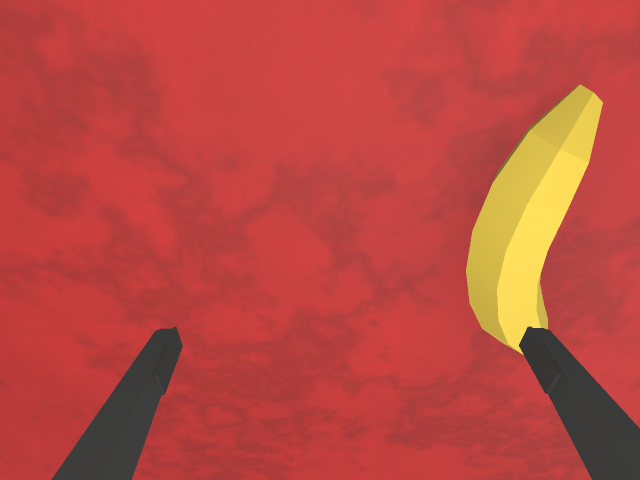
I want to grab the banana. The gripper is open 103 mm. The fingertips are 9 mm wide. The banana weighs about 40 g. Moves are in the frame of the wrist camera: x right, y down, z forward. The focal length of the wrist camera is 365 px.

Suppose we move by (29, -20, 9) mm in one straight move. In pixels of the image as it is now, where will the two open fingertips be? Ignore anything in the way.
(280, 266) and (597, 266)

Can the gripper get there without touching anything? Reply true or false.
true
